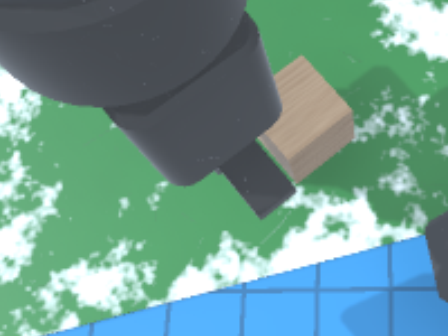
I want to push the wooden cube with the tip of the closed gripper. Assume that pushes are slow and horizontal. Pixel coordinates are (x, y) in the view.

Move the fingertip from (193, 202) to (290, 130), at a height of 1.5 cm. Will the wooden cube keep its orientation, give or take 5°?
Yes.

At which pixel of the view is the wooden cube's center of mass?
(299, 120)

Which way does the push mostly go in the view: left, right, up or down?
right
